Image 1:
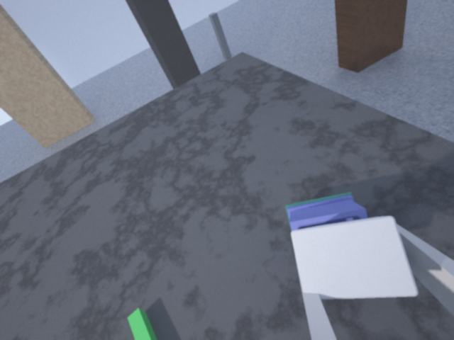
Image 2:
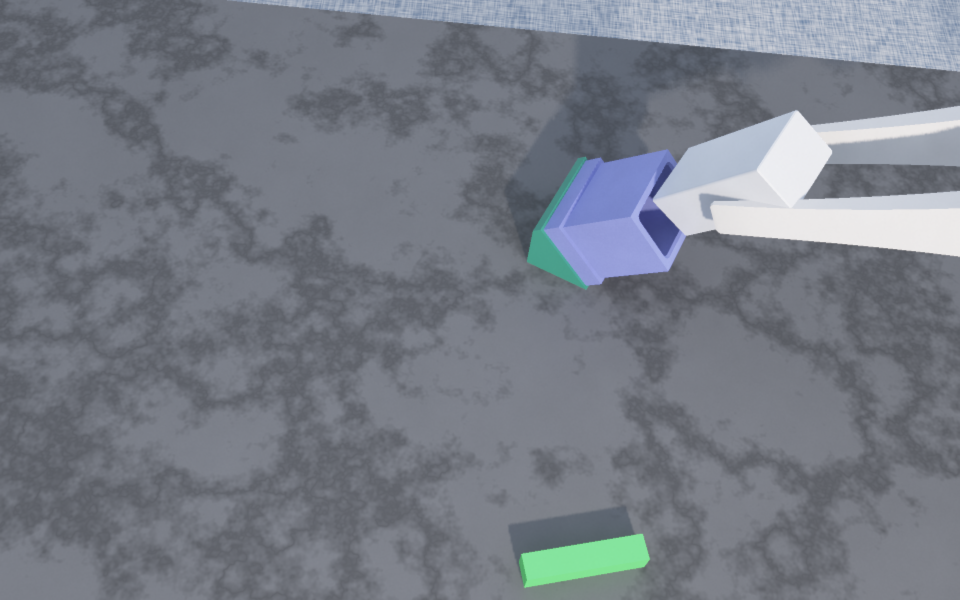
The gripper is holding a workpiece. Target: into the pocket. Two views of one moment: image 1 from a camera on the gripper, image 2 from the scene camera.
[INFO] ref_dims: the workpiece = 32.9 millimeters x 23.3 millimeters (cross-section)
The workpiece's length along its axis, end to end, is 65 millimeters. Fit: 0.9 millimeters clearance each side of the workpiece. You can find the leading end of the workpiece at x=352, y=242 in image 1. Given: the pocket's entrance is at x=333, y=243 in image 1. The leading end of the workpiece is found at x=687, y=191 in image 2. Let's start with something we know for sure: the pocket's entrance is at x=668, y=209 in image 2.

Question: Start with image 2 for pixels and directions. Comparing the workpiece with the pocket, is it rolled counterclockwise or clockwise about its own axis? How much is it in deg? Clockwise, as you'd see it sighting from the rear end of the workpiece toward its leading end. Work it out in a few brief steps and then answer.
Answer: Across its leading end, its midline runs from x=671, y=174 to x=703, y=209
Matched to the pocket, that would run from x=671, y=174 to x=703, y=209
So it's rolled about 0°
Answer: 0°
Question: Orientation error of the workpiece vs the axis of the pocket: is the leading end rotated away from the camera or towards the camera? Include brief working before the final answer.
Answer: If it were straight, the workpiece would be seen about 56° from end-on
It's seen about 40° from end-on
Its rear end leans 56 - 40 = 16° towards the camera, so its leading end points away from the camera
Answer: away
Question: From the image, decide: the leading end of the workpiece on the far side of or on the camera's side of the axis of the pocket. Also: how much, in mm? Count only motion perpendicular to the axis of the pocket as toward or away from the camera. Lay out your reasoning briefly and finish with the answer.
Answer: Image 2: leading end at x=687, y=191, pocket at x=668, y=209
Image 1: leading end at x=352, y=242, pocket at x=333, y=243
Let g be the gap along the axis, d the offset away from image 2's camera, and s the offset downward in image 2
s ≈ -6.5 mm
In image 2 it looks 9.4 mm out along the axis: 0.82 g + 0.58 d + 0.01 s = 9.4
In image 1 it looks 9.5 mm across the axis (right is positive): 0.63 d - 0.78 s = 9.5
Solving: g = 6.6 mm, d = 7.0 mm
Answer: far side, 7.0 mm
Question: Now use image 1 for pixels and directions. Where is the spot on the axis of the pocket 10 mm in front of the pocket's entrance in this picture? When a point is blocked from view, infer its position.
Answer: x=336, y=248
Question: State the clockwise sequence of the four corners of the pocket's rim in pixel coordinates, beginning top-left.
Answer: x=298, y=227, x=359, y=216, x=370, y=259, x=308, y=268
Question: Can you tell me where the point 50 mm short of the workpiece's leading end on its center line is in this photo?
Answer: x=349, y=253
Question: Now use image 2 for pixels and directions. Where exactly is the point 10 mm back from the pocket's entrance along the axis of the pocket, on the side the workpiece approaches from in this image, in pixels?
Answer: x=687, y=206
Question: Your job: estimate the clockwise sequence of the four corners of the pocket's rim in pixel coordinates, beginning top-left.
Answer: x=668, y=162, x=695, y=203, x=667, y=257, x=639, y=217
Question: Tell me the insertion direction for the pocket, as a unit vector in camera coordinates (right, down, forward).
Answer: [-0.68, 0.06, 0.73]
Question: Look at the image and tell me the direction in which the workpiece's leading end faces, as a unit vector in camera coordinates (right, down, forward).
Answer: [-0.44, 0.08, 0.90]
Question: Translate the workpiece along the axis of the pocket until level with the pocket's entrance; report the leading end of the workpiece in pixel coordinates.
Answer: x=675, y=193
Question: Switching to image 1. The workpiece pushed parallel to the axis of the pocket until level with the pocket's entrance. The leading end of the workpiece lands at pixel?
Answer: x=350, y=239
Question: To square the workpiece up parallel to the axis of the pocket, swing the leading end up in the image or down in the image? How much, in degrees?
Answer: up, 10°
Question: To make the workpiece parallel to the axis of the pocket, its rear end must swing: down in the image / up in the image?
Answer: down
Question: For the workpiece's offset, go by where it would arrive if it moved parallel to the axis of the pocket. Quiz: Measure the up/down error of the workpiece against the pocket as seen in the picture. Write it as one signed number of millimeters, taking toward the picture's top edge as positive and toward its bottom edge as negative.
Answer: +3.0 mm
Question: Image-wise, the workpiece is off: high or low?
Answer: High
